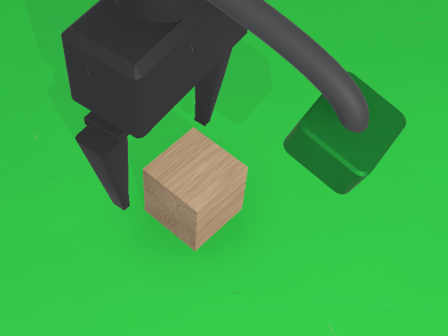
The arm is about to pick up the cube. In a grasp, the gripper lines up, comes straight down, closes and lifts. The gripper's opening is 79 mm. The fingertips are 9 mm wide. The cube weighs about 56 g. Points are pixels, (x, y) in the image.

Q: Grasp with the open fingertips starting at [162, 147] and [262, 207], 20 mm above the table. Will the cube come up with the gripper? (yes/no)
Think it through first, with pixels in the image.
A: Way in: clear.
The fingers overlap it by 25 mm from their tips.
Width at the pads: 45 mm
Once gripped, the pads press on it head-on.
Weight: about 56 g
Center of mass: [194, 189], 18 mm horizontally from the middle of where it's gripped
The pads can hold that.
Answer: yes
